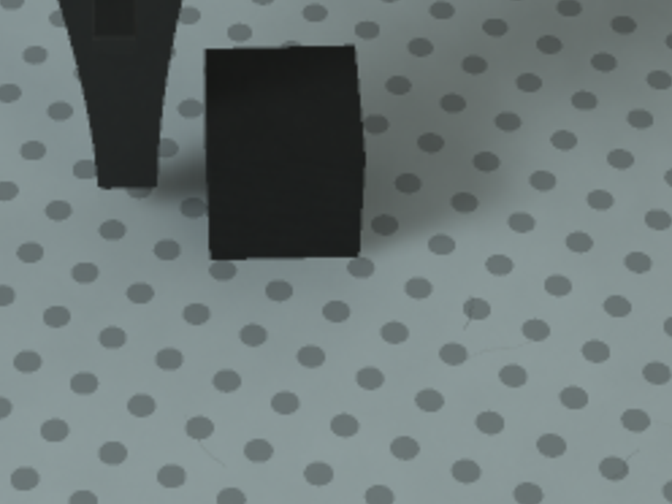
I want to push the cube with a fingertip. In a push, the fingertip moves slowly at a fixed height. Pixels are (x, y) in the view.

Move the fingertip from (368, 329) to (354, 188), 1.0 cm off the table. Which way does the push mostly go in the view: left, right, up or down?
up

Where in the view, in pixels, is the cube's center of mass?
(282, 153)

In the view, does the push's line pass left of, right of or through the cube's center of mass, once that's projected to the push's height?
Right of it

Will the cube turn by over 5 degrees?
Yes.
